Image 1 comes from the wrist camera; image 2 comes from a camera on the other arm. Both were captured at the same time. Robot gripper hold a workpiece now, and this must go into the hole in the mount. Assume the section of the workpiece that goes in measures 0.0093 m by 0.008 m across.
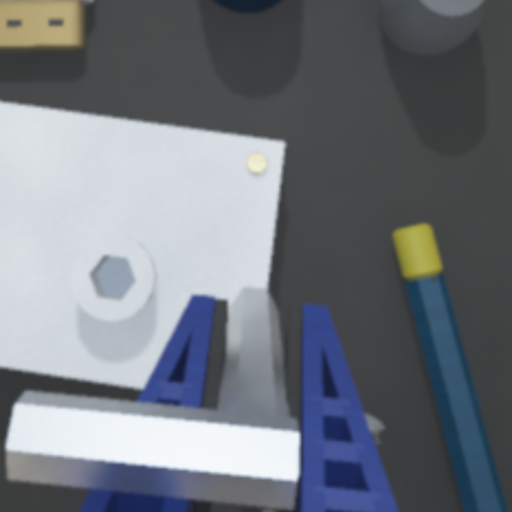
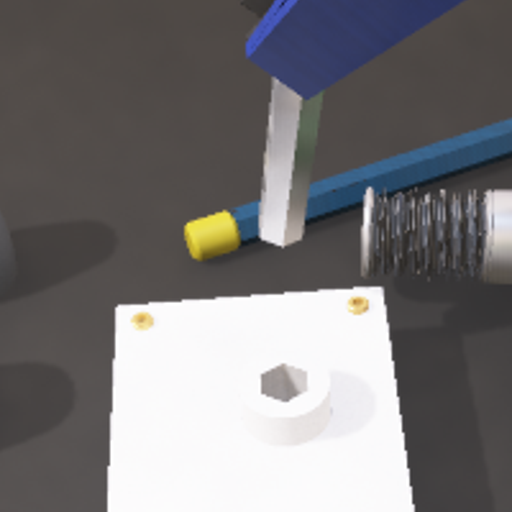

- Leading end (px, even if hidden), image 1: (253, 307)
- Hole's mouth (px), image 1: (112, 277)
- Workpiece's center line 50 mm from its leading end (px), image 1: (253, 386)
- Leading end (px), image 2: (279, 232)
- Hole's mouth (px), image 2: (284, 382)
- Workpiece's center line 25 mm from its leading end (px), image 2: (293, 120)
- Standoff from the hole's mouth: 10 mm
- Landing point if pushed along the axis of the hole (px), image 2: (282, 272)
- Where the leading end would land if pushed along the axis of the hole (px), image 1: (252, 304)
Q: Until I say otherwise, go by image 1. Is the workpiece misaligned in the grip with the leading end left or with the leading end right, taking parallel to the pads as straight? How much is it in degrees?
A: Left, 1°
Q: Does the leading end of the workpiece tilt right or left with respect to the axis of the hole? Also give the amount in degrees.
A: Right, 1°
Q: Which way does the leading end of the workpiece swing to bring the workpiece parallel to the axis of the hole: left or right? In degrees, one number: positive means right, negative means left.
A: -1
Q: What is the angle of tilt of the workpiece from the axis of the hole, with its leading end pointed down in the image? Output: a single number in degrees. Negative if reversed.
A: -9
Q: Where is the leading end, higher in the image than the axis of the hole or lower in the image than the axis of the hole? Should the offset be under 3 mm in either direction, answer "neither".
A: Lower
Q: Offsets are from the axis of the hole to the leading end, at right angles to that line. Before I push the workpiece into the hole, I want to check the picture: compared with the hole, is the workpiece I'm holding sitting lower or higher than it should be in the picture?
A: lower
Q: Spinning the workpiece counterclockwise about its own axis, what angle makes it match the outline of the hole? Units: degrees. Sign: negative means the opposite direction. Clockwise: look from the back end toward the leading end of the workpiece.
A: -3
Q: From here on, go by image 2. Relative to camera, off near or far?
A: Far
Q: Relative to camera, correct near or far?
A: Near
